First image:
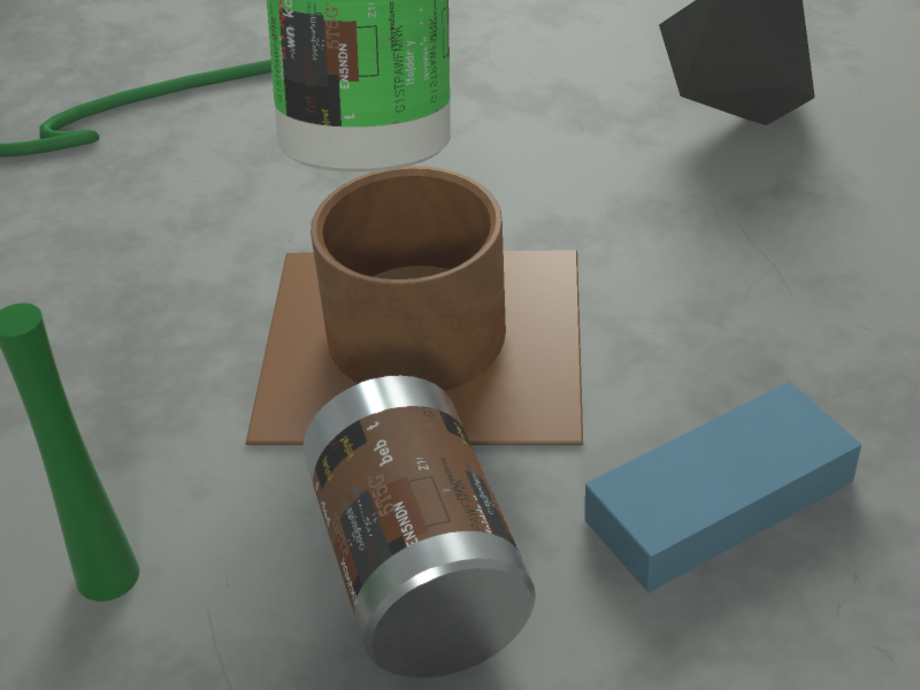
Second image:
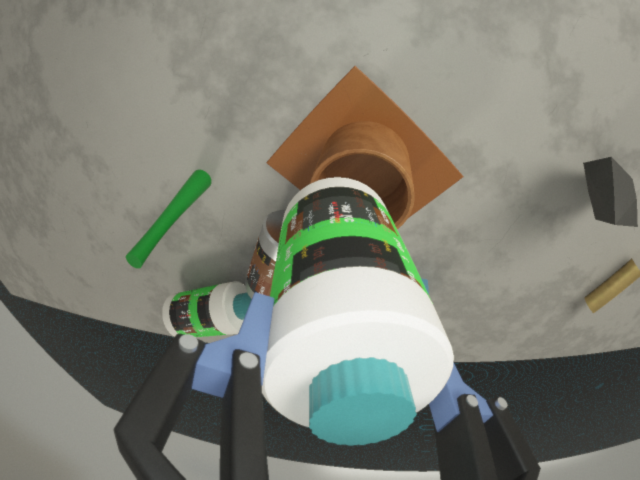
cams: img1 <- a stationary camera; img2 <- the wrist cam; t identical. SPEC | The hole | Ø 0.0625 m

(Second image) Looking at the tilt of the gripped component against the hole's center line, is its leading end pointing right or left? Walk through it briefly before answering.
Leading end at (335, 227)
50 mm back along its center line: (343, 278)
If it were straight, that would be at (321, 292)
The difference has a component of 19.2 px right
At about 2.26 px/mm, that's 19.2 / 2.26 = 8.5 mm
Its rear end leans asin(8.5 / 50) = 10° that way, so its leading end points left
So: left
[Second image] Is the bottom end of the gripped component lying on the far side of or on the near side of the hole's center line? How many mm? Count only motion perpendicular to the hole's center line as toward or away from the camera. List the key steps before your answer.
The second image: leading end at (335, 227), hole at (361, 198)
The first image: leading end at (364, 143), hole at (406, 221)
Let g be the gap along the axis, d the offset away from the second image's camera, and s the offset to the right in the second image
s ≈ -12.3 mm
In the second image it looks 17.7 mm out along the axis: 0.52 g + 0.85 d + 0.05 s = 17.7
In the first image it looks 28.2 mm out along the axis: 0.79 g - 0.54 d + 0.29 s = 28.2
Solving: g = 38.7 mm, d = -2.2 mm
So: 2.2 mm to the near side
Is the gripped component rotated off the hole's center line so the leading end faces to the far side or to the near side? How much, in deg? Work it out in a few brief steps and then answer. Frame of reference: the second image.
Leading end at (335, 227)
50 mm back along its center line: (343, 278)
If it were straight, that would be at (321, 292)
The difference has a component of 15.1 px to the near side
At about 1.53 px/mm, that's 15.1 / 1.53 = 9.9 mm
Its rear end leans asin(9.9 / 50) = 11° that way, so its leading end points to the far side
So: 11° to the far side
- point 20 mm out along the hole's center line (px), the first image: (402, 177)
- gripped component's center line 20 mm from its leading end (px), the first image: (362, 87)
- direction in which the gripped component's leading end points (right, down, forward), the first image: [0.01, 0.88, 0.47]
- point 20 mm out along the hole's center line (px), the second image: (359, 215)
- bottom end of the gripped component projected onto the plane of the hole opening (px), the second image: (343, 192)
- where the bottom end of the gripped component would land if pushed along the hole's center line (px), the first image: (374, 230)
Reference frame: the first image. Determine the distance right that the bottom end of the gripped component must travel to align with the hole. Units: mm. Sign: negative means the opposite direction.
12.0
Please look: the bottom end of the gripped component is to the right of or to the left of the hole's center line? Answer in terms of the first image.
left
